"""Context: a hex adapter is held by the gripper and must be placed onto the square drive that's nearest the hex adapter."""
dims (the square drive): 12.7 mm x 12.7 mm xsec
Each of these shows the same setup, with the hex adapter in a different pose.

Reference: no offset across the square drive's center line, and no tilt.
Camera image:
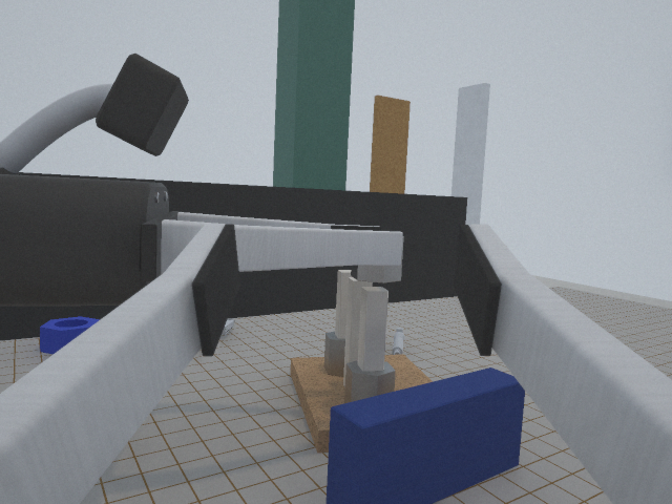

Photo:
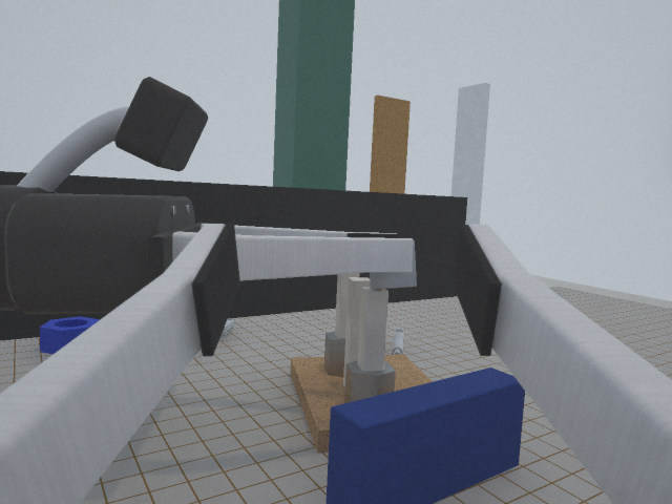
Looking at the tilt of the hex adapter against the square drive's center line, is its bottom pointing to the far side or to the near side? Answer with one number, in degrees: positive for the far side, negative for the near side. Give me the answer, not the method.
-7

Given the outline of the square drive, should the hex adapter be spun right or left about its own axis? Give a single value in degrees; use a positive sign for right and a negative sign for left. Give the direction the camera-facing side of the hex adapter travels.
+20
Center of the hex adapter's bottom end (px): [393, 286]
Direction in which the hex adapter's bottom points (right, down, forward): [0.05, 1.00, -0.03]

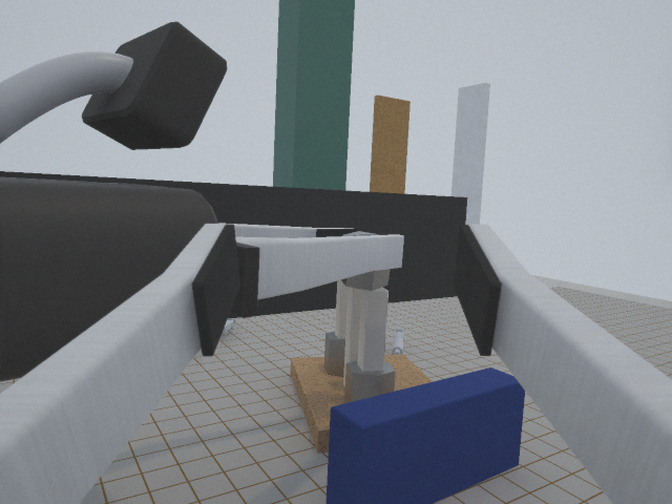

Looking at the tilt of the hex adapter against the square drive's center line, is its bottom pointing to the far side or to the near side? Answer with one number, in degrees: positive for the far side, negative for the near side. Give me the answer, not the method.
+13

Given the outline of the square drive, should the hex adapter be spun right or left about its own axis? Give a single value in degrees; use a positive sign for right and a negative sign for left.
-6
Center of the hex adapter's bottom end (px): [362, 280]
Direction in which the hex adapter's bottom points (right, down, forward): [-0.12, 0.94, 0.32]

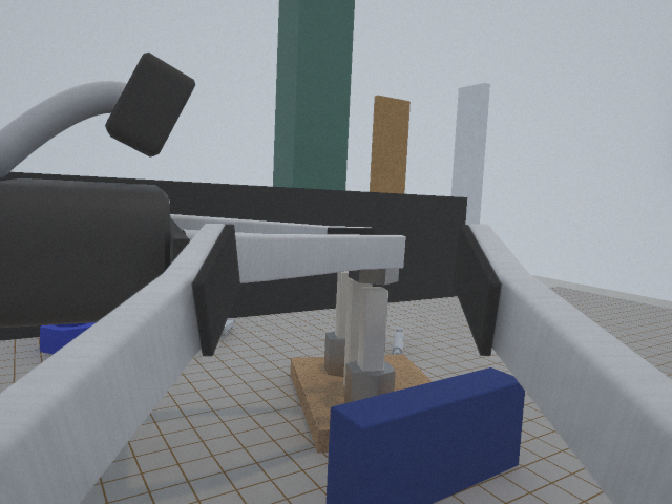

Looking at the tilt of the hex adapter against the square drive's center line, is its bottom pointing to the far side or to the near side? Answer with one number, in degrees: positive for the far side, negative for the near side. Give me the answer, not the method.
+2

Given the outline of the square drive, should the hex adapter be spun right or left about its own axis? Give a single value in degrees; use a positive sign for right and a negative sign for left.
-10
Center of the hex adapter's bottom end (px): [373, 279]
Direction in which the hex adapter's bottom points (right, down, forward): [-0.06, 0.99, 0.13]

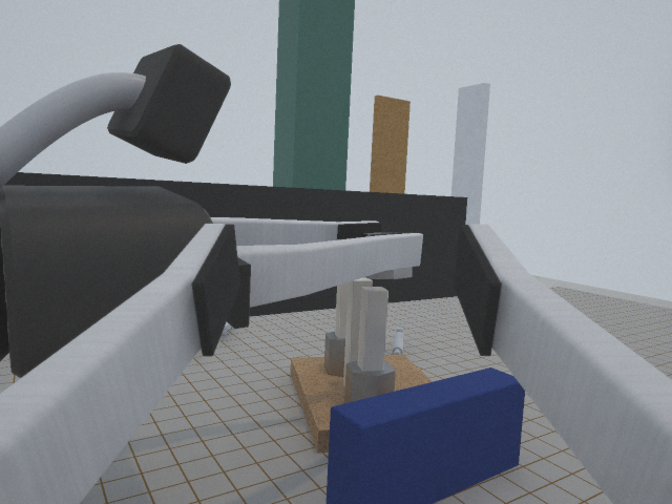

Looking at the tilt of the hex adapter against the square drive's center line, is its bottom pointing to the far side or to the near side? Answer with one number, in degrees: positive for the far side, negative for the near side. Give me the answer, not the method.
-3

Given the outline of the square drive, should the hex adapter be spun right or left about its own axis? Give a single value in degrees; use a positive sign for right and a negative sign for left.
+3
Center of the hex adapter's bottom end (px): [386, 276]
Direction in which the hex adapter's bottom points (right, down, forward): [0.02, 1.00, 0.04]
